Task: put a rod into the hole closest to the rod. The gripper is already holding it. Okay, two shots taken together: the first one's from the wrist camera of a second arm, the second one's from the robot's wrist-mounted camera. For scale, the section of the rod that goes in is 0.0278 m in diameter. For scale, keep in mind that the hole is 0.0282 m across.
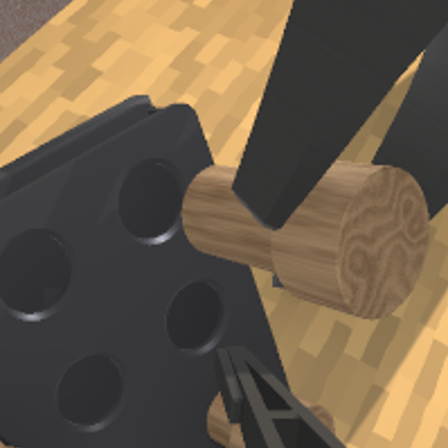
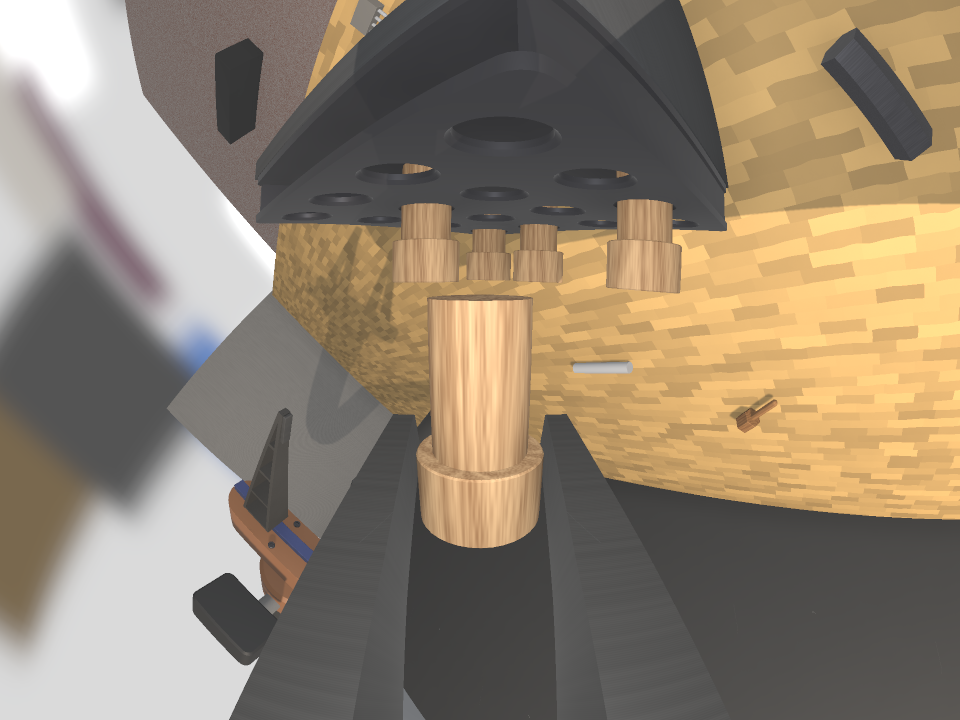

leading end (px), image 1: (217, 209)
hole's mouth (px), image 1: (153, 201)
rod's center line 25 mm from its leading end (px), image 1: (273, 221)
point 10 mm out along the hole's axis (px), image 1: (169, 204)
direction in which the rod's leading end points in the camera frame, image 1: [-0.49, -0.12, 0.86]
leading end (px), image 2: (479, 297)
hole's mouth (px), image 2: (502, 139)
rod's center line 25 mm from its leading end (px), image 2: (479, 388)
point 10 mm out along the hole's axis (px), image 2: (502, 173)
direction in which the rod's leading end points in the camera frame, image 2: [0.00, -0.97, -0.22]
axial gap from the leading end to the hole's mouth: 43.8 mm
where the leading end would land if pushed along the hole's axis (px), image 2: (482, 137)
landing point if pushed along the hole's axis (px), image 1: (141, 195)
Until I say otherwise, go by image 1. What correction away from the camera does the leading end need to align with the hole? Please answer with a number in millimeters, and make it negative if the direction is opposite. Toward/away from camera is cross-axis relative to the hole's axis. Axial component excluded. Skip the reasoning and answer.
5.5
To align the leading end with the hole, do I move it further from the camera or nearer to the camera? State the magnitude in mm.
5.5 mm further
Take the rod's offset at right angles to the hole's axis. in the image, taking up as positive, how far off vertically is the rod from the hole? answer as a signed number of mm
+1.5 mm
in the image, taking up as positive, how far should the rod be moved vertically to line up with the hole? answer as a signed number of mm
-1.5 mm
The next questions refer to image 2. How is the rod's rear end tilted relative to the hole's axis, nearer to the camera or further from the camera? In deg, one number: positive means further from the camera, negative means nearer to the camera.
0
